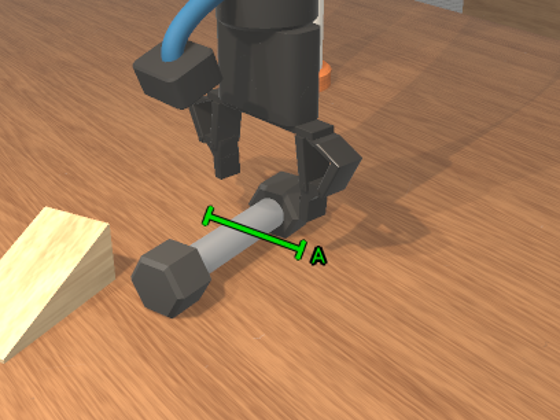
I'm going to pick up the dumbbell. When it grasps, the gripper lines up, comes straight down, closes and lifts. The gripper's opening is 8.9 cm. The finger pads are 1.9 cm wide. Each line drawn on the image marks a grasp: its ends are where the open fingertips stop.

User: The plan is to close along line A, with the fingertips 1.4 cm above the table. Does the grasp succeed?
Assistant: Yes
